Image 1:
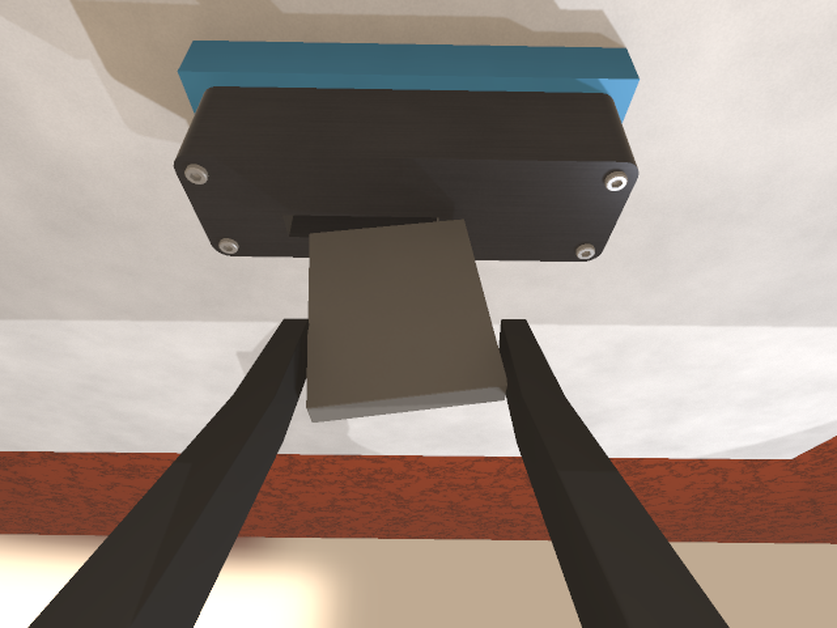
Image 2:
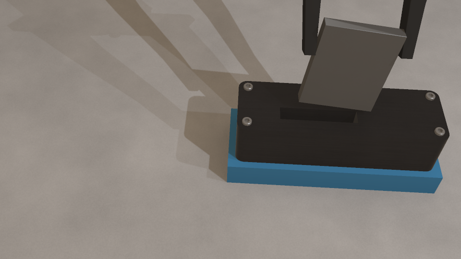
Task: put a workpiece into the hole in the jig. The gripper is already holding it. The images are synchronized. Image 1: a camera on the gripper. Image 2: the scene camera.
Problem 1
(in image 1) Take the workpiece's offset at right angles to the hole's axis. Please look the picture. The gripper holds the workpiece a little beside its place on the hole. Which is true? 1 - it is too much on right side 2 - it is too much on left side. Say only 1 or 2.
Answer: 1
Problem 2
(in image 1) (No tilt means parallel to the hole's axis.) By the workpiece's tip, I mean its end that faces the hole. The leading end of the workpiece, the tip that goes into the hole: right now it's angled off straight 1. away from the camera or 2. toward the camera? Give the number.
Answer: 1
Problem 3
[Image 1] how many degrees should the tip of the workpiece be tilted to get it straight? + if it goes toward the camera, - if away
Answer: +5°
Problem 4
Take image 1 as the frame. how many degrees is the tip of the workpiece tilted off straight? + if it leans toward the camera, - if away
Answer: -5°
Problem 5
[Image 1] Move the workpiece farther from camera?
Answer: Yes
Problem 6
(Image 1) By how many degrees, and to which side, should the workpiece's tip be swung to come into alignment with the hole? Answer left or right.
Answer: 7 degrees, right
